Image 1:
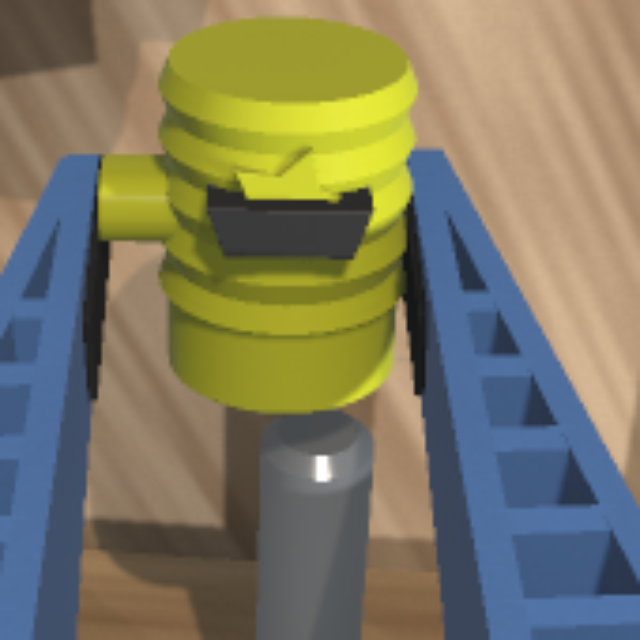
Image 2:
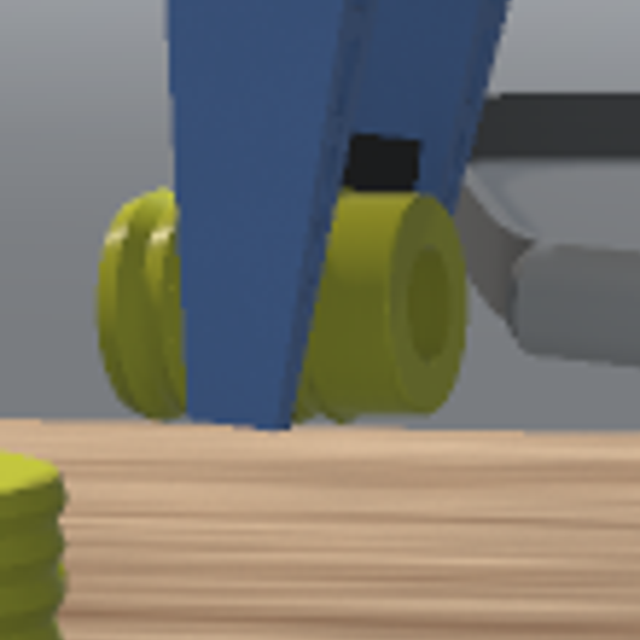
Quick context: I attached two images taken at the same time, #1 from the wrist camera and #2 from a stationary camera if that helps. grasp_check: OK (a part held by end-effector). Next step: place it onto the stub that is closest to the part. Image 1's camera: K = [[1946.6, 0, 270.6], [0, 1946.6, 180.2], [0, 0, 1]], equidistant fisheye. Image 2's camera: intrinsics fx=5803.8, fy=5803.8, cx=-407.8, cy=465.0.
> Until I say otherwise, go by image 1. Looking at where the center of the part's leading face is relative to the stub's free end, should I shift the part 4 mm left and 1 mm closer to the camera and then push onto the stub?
No. That move goes the wrong way. Tilt the part's tail end 6 deg closer to the camera, pivoting on its leading end. Move the part 4 mm right and 1 mm closer to the camera. Then slide it straight on.
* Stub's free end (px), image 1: (318, 430)
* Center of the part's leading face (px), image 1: (280, 357)
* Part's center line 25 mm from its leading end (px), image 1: (287, 101)
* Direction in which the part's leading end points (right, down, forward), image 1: [-0.02, 0.91, 0.42]
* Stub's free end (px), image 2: (520, 296)
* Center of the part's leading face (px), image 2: (429, 304)
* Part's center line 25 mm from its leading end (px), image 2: (179, 306)
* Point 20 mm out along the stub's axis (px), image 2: (318, 275)
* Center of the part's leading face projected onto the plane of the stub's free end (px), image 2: (505, 313)
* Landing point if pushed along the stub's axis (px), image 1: (278, 421)

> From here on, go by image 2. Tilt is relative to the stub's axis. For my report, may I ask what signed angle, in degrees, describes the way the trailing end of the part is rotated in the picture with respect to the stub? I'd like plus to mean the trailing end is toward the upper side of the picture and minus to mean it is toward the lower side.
-6°

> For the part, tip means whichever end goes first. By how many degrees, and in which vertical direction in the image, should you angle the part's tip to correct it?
6° down
